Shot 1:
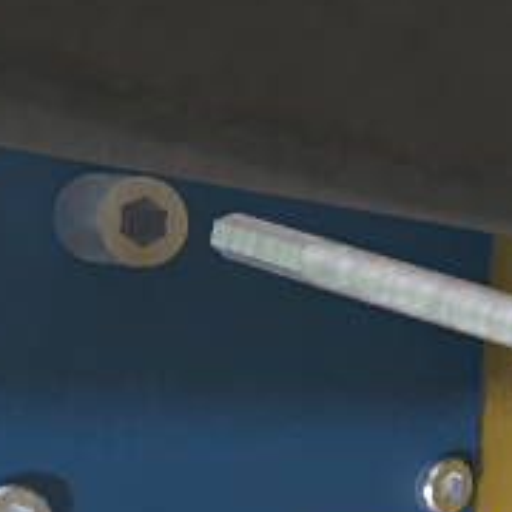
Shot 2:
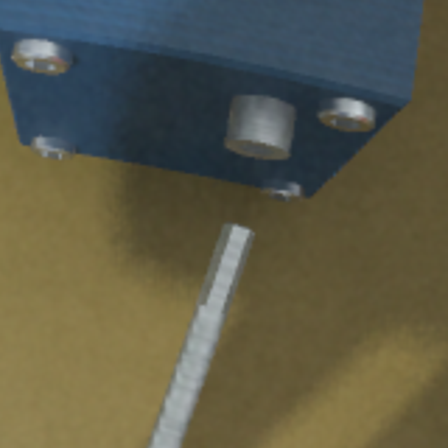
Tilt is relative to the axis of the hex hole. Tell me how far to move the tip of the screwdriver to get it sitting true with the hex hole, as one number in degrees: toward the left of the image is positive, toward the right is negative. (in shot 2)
9°
